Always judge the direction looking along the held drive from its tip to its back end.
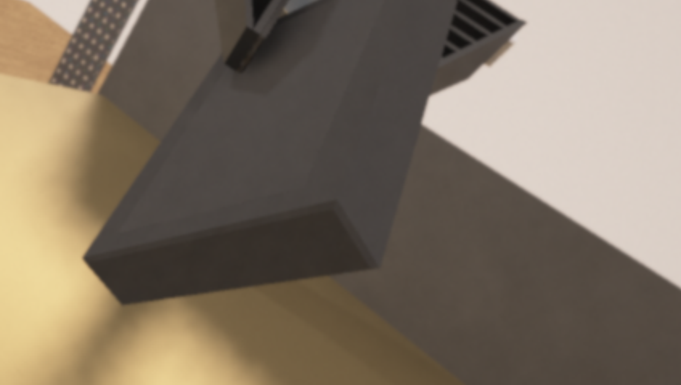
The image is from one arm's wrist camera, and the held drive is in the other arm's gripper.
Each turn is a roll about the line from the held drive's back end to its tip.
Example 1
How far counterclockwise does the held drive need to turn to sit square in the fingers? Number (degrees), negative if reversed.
29
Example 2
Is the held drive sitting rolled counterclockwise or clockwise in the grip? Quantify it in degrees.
29° clockwise
